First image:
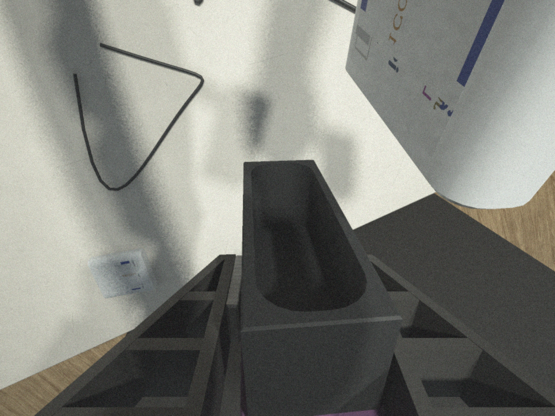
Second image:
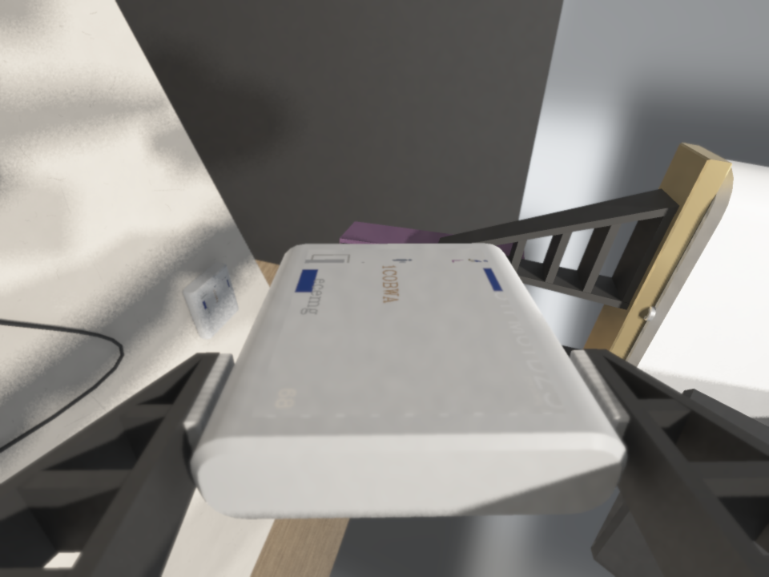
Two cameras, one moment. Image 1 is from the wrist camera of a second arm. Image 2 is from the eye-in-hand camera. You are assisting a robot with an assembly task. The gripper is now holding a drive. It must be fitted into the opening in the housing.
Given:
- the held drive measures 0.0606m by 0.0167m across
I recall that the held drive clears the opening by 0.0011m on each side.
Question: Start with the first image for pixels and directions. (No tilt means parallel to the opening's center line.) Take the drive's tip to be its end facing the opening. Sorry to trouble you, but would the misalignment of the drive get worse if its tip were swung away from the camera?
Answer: Yes

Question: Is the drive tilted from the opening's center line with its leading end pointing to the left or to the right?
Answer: left

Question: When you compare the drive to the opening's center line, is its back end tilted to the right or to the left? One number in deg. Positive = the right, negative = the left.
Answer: 5.9

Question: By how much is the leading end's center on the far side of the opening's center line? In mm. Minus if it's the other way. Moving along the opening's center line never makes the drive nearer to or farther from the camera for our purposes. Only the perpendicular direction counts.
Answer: 11.4

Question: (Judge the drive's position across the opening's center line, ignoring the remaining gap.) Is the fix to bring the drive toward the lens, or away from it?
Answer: Toward the lens, 11.4 mm.

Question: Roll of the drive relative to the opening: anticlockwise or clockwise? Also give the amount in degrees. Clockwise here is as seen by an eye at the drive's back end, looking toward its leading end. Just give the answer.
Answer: 2.2° anticlockwise
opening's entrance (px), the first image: (292, 209)
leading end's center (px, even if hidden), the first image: (411, 117)
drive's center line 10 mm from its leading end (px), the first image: (428, 71)
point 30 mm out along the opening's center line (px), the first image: (295, 70)
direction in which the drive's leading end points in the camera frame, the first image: [-0.04, 0.72, 0.70]
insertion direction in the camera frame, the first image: [0.00, 0.88, 0.48]
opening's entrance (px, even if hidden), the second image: (412, 314)
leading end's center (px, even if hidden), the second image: (394, 269)
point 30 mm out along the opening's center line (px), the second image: (392, 369)
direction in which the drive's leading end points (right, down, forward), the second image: [-0.02, -0.49, 0.87]
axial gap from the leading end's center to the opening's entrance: 20.0 mm
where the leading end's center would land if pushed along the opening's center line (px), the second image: (409, 242)
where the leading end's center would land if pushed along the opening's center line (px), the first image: (394, 198)
